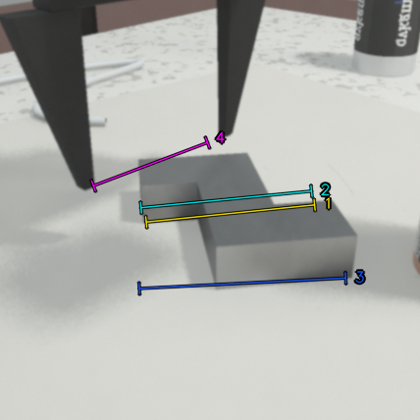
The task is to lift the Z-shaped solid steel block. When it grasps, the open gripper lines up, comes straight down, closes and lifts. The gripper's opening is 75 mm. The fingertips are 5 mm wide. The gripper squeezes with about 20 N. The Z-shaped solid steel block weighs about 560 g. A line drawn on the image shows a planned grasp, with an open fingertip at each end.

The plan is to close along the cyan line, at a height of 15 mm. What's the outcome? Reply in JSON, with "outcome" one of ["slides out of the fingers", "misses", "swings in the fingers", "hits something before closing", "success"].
{"outcome": "success"}
